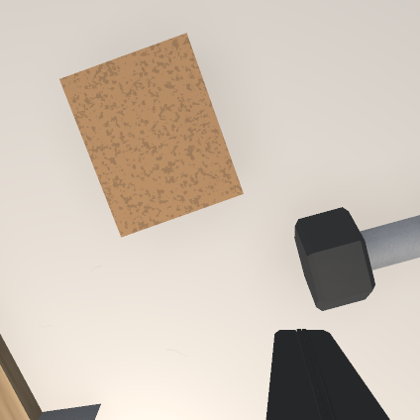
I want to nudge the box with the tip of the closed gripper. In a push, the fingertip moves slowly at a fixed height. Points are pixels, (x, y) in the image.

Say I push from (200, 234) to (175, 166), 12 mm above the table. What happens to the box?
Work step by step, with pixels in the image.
In the image, it goes mostly up.
The center of mass is at (159, 136).
The push's line passes through the center of mass.
Pushing up, through the center of mass, slides it with almost no turn.
Answer: It slides along with almost no turn.
